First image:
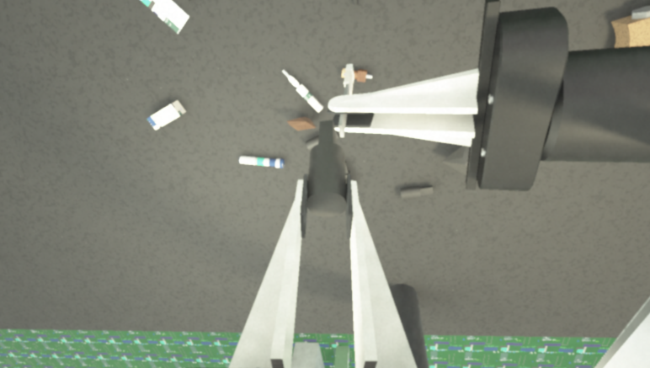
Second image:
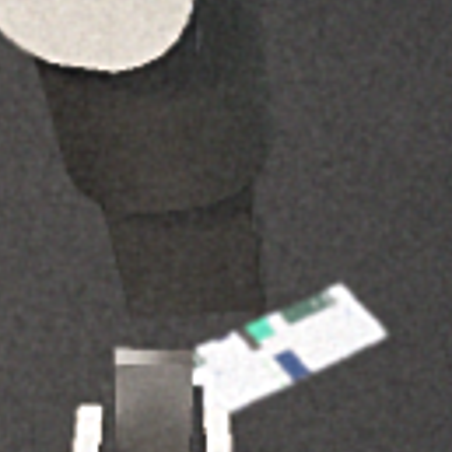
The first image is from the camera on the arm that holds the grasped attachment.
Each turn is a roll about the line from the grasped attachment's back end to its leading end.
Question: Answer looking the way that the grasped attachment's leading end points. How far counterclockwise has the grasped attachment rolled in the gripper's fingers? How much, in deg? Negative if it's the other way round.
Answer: 10.4

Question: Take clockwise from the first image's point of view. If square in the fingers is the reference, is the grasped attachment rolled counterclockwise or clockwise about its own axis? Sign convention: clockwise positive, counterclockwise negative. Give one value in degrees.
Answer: -10.4

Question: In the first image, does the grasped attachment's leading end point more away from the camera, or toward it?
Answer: away

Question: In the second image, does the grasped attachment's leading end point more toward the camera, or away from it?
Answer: away
